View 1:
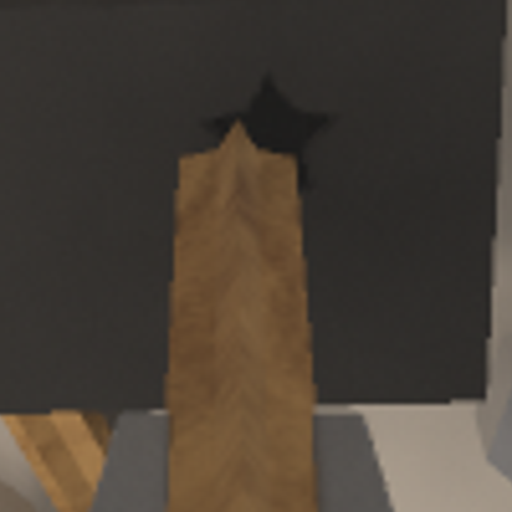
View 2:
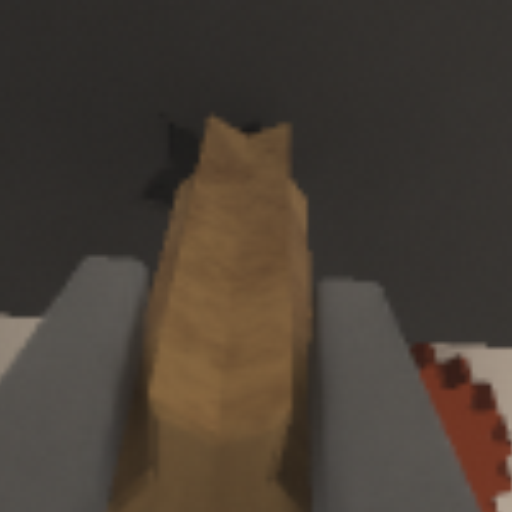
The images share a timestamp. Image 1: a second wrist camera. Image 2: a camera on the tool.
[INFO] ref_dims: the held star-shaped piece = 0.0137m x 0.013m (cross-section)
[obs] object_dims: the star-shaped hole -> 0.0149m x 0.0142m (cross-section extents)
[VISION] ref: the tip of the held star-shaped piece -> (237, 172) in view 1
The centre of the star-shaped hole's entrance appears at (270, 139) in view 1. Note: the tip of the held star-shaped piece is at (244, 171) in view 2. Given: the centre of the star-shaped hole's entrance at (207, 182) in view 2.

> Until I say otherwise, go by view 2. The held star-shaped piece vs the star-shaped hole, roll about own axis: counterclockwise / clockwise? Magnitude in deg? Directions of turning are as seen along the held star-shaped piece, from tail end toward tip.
Clockwise, 2°

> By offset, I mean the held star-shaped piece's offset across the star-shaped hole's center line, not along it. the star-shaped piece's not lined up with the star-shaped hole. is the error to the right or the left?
to the right

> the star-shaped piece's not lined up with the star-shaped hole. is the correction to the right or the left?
to the left

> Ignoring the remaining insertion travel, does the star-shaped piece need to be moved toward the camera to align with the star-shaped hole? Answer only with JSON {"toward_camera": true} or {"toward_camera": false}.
{"toward_camera": false}

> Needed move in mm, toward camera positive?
-3 mm

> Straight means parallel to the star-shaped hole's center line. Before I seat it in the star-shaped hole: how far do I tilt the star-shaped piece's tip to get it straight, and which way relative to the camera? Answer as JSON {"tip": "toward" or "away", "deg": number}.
{"tip": "toward", "deg": 4}

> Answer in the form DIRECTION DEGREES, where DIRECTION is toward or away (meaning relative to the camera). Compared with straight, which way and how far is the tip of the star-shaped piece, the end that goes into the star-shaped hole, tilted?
away 4

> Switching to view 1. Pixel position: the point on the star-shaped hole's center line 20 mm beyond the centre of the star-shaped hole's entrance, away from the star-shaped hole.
(273, 209)

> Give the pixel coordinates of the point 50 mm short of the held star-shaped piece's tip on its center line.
(240, 419)

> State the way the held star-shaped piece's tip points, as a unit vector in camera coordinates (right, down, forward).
[0.00, -0.52, 0.85]

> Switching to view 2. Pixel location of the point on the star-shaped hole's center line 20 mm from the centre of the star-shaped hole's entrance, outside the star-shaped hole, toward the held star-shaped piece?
(197, 245)

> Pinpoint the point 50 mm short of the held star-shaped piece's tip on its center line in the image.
(228, 329)

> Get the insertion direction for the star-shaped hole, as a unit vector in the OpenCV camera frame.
[0.00, -0.40, 0.92]

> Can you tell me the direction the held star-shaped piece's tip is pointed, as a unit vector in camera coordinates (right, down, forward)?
[0.00, -0.34, 0.94]

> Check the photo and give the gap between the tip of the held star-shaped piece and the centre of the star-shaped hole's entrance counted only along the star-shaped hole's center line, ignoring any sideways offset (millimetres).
3 mm

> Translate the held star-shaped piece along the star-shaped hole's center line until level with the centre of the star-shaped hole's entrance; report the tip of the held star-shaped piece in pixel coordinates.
(245, 161)

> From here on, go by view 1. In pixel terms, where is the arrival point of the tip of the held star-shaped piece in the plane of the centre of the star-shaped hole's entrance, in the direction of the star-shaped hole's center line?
(237, 160)

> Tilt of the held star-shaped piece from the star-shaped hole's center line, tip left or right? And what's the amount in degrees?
0°
